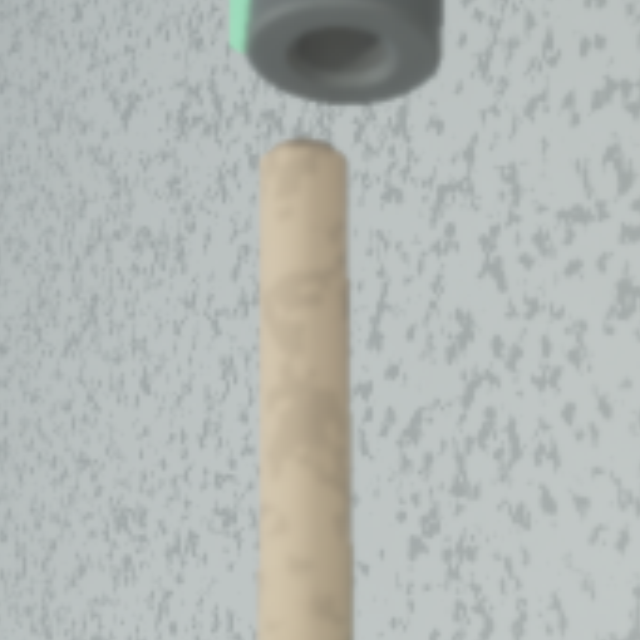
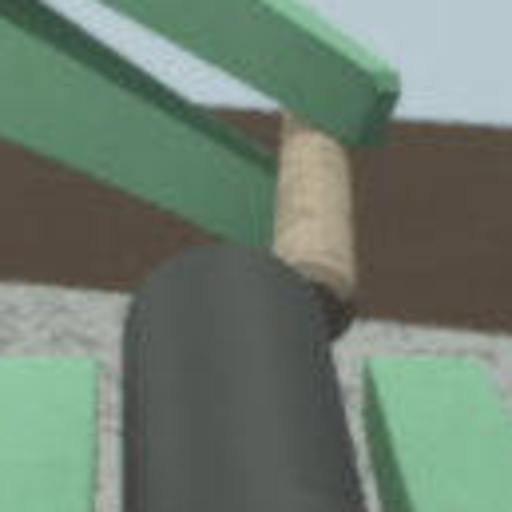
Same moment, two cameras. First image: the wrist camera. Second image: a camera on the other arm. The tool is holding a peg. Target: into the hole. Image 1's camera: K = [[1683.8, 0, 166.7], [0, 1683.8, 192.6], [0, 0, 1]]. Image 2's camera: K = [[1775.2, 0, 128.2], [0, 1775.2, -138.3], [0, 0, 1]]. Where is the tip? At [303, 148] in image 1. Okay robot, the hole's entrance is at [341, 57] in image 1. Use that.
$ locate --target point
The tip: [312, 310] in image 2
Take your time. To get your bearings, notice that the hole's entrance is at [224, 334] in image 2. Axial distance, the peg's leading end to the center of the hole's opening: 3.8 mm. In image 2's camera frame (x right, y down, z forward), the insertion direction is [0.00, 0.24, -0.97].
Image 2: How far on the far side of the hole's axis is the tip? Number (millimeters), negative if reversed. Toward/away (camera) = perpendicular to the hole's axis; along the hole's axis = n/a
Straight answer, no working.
1

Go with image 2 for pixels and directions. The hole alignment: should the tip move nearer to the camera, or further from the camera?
nearer

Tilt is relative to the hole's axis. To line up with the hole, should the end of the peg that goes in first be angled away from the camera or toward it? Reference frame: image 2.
away

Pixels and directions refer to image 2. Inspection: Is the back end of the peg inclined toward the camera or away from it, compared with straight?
The back end is inclined 9° away from the camera.

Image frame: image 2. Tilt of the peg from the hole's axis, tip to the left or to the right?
left
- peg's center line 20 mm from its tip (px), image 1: [305, 440]
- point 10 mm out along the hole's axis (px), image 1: [331, 191]
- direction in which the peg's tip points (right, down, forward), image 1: [0.02, -0.95, 0.32]
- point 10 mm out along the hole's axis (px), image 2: [216, 261]
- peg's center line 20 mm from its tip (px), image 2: [313, 217]
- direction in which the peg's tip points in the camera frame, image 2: [-0.11, 0.11, -0.99]
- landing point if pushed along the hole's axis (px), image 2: [318, 339]
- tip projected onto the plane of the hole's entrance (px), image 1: [307, 100]

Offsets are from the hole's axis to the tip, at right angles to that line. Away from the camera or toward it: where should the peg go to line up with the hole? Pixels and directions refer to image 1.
Toward it

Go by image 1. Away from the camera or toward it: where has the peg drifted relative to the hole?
Away from it
